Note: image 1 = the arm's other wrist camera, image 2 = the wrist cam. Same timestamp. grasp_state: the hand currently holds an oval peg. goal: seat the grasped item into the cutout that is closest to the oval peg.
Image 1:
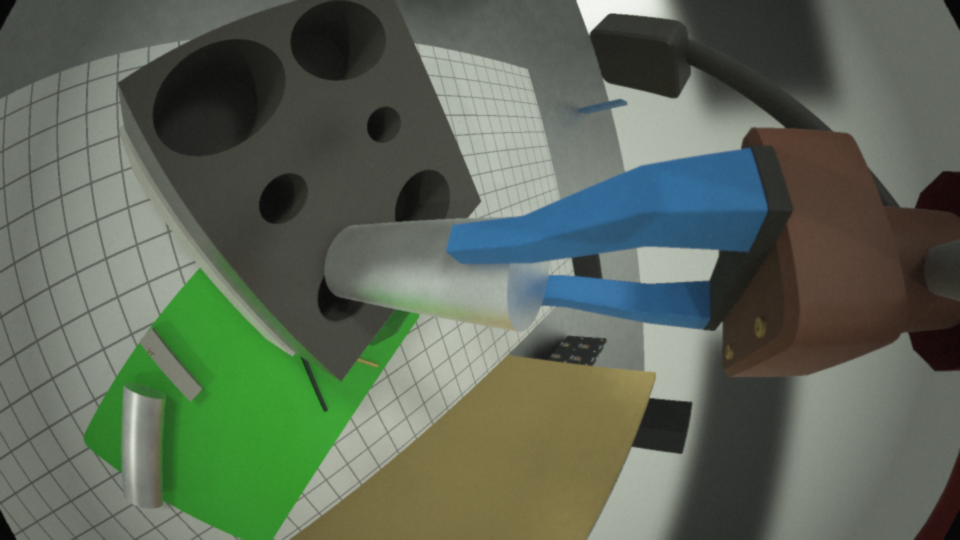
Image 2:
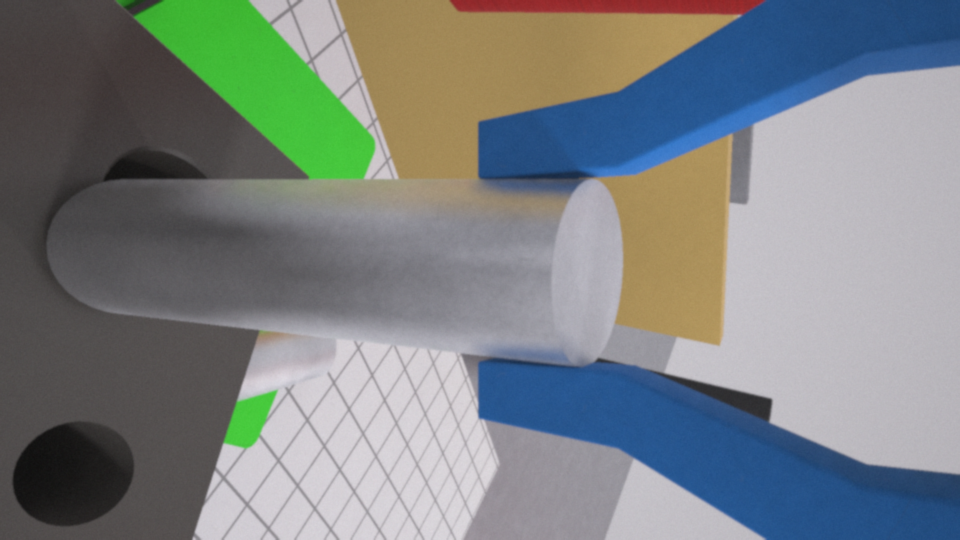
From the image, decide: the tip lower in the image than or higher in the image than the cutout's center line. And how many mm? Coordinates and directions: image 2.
6.4 mm lower
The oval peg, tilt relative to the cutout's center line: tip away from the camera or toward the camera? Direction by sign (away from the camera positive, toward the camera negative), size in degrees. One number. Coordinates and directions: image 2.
1
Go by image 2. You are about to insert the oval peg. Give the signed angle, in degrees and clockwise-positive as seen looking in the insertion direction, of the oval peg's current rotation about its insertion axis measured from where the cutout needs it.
-23°
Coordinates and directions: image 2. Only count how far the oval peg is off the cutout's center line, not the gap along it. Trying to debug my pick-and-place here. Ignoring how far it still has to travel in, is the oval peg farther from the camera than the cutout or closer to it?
Closer
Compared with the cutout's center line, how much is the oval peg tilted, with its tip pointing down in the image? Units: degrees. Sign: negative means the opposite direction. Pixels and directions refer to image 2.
0
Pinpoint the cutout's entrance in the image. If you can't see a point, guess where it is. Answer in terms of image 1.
(347, 287)
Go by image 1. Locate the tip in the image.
(350, 260)
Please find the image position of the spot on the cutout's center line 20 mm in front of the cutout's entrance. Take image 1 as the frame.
(368, 292)
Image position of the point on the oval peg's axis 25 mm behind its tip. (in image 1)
(377, 262)
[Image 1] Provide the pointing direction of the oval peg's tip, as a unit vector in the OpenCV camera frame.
[-0.82, -0.05, 0.56]
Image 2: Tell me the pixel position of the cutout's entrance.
(176, 221)
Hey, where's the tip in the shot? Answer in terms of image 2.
(135, 247)
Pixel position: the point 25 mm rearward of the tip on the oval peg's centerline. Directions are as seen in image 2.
(216, 251)
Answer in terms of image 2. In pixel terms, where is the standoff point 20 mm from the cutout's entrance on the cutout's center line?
(238, 222)
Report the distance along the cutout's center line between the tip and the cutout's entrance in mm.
2.3 mm
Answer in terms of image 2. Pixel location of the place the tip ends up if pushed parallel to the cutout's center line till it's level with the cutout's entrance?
(127, 246)
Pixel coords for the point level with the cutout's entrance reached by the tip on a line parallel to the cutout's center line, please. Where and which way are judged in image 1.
(347, 260)
